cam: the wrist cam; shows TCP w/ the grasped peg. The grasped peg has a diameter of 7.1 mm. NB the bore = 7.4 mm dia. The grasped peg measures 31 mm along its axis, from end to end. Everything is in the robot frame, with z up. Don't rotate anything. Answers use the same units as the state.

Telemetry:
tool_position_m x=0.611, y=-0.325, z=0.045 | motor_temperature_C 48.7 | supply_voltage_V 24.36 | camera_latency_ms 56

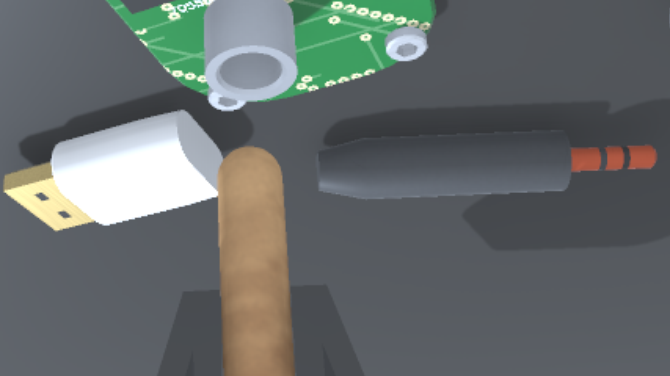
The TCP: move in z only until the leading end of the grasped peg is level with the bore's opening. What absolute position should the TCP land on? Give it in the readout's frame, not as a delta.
x=0.611, y=-0.325, z=0.032
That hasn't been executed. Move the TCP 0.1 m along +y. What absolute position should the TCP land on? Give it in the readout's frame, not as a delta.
x=0.611, y=-0.225, z=0.045
